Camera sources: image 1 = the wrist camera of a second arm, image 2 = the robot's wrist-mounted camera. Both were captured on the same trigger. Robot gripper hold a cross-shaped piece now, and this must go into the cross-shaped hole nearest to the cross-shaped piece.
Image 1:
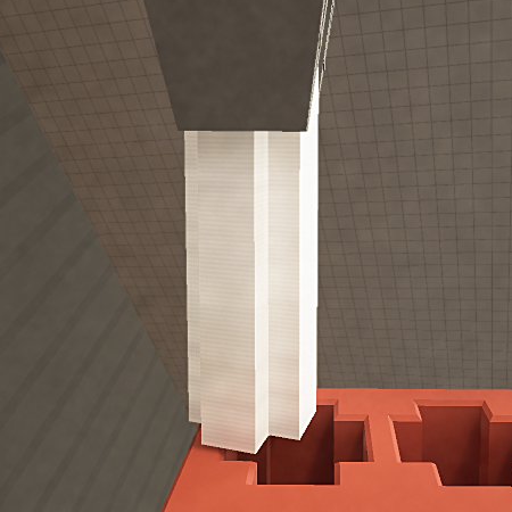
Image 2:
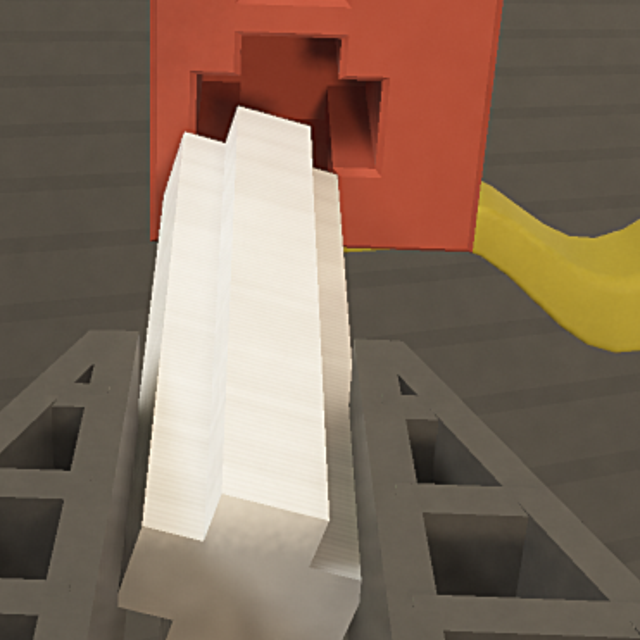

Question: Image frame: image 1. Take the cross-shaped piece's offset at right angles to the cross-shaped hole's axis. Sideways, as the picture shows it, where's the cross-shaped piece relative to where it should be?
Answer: Too far left
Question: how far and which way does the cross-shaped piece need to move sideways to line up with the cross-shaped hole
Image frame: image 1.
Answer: 6.8 mm right
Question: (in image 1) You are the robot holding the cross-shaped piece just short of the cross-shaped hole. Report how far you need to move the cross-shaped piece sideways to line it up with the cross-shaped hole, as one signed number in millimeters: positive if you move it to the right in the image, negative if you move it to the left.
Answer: +6.8 mm
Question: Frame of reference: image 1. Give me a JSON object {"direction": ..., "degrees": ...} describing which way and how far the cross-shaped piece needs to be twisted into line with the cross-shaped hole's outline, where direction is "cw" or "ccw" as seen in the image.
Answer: {"direction": "ccw", "degrees": 15}
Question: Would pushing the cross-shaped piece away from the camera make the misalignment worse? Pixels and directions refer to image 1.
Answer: Yes
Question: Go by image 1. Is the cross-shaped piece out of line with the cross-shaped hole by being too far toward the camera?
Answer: No
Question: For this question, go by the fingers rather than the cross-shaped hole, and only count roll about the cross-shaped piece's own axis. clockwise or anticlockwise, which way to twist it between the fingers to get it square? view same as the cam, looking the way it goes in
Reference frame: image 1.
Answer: anticlockwise
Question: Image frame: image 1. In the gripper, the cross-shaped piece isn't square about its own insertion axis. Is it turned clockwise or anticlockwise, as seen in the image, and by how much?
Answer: clockwise, 15°
